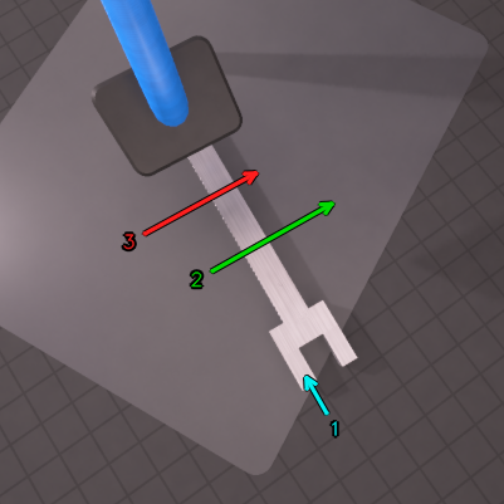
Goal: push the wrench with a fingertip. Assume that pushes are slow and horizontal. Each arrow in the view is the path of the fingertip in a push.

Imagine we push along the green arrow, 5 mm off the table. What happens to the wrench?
It slides, and turns counterclockwise by about 25° (seen from above).
